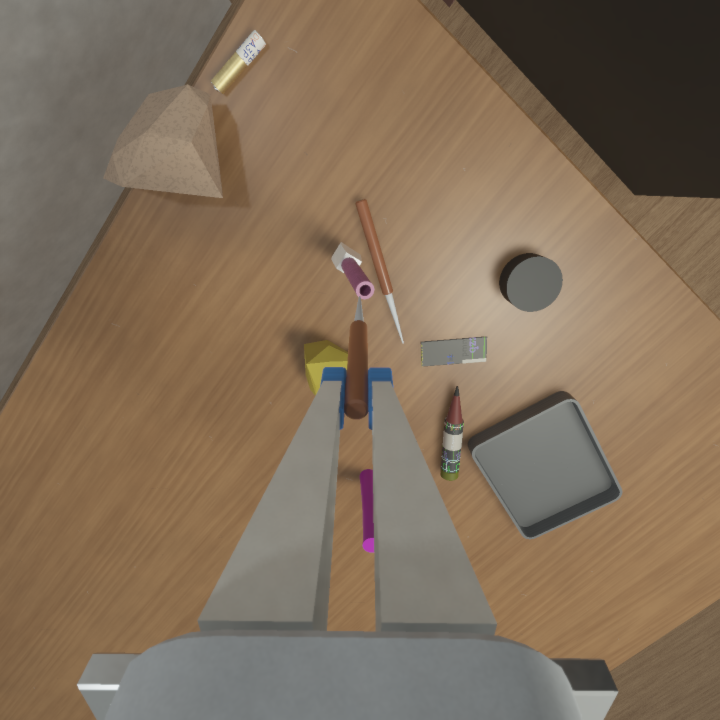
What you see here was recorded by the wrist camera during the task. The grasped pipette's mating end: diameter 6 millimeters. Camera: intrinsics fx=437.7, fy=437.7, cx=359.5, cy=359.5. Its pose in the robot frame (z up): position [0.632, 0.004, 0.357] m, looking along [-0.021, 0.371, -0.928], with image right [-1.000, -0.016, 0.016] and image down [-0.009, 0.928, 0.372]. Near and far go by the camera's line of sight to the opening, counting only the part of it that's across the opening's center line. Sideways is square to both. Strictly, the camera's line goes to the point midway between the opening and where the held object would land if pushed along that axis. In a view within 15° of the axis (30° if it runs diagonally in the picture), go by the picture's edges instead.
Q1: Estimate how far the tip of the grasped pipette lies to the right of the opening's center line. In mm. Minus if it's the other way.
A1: -5

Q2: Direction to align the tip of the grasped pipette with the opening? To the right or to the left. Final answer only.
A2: Right

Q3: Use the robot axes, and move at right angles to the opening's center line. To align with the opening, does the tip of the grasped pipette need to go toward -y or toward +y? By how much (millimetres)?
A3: -y, 2 mm

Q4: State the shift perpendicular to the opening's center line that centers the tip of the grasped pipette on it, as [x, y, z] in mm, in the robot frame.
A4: [-4.8, -1.6, -0.7]

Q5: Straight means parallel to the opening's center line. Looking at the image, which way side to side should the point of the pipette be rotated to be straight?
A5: Left

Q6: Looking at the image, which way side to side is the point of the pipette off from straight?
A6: Right

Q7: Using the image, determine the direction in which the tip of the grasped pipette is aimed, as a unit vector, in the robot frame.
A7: [-0.02, -0.11, -0.99]

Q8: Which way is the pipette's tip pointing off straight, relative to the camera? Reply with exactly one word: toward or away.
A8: away

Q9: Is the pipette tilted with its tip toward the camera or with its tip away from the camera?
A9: It's tilted 7° with its tip away from the camera.

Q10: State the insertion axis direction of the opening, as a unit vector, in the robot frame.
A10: [0.19, -0.12, -0.97]
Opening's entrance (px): [365, 290]
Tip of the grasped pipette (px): [359, 296]
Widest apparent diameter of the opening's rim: 12 px
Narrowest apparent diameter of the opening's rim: 11 px
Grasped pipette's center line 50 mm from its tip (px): [358, 331]
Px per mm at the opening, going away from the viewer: 1.5
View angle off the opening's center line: 24°
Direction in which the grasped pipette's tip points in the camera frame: [0.01, -0.47, 0.88]
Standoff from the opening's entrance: 7 mm
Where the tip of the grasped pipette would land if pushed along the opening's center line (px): [357, 293]
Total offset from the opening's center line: 5 mm
